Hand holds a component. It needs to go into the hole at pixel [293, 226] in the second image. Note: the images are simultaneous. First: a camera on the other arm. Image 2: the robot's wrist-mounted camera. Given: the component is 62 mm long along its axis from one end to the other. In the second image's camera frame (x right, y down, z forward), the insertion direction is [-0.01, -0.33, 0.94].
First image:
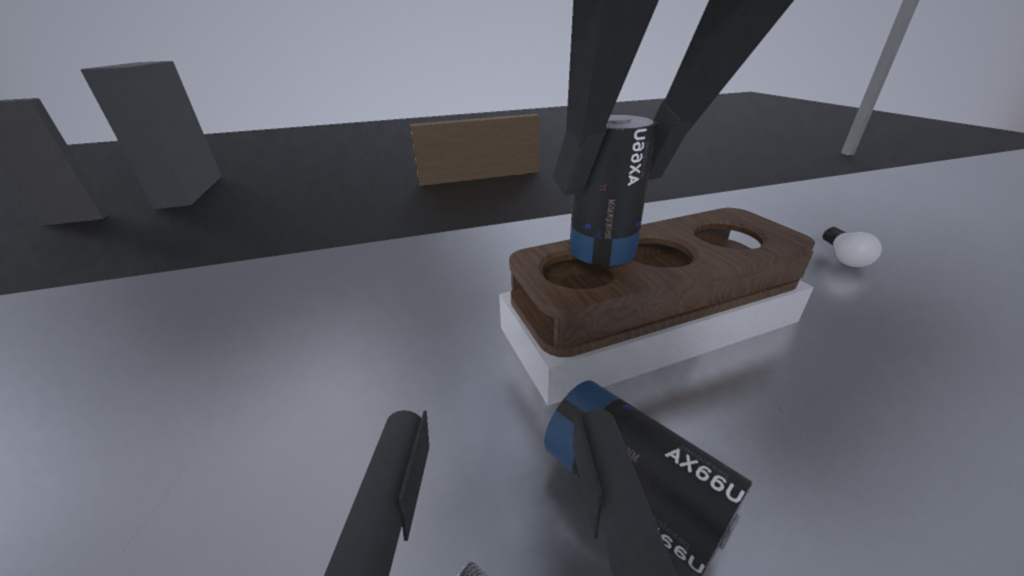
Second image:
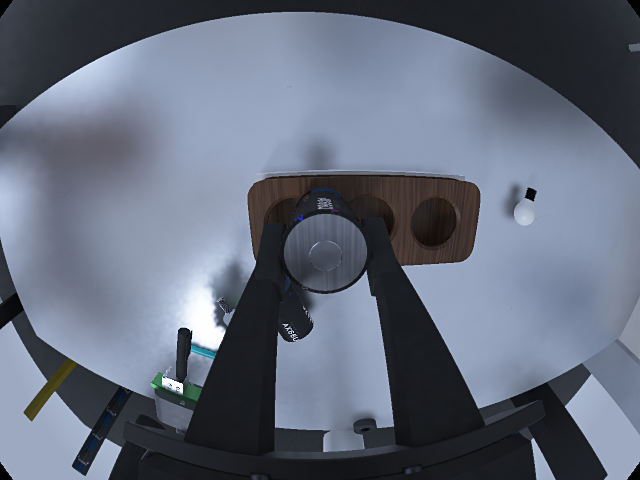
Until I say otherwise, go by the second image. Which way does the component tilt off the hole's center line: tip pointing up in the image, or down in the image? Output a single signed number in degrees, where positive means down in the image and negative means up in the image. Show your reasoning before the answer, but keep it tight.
Tip at [322, 215]
50 mm back along its center line: [324, 244]
If it were straight, that would be at [324, 244]
The difference has a component of 0.2 px up in the image
At about 2.37 px/mm, that's 0.2 / 2.37 = 0.1 mm
Its rear end leans asin(0.1 / 50) = 0° that way
Answer: 0

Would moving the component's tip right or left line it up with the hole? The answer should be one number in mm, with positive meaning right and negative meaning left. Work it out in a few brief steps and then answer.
Tip at [322, 215], hole at [293, 226]
Gap along the axis ≈ 2.3 mm
Pushed straight in, it lands at [322, 214]
Its miss has a component of 28.5 px right
Scale that way ≈ 1.64 px/mm
Offset = 28.5 / 1.64 = 17.4 mm
Answer: -17.4

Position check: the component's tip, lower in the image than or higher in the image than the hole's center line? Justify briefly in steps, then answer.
Tip at [322, 215], hole at [293, 226]
Gap along the axis ≈ 2.3 mm
Pushed straight in, it lands at [322, 214]
Its miss has a component of 11.7 px up in the image
Scale that way ≈ 1.59 px/mm
Offset = 11.7 / 1.59 = 7.4 mm
Answer: Higher
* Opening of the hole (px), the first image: [578, 267]
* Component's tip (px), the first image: [602, 250]
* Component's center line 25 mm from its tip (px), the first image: [607, 202]
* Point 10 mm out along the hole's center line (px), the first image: [579, 248]
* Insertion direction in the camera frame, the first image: [0.03, 0.84, 0.54]
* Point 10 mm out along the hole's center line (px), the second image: [292, 230]
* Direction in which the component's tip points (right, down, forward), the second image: [-0.01, -0.33, 0.94]
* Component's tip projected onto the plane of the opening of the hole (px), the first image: [601, 254]
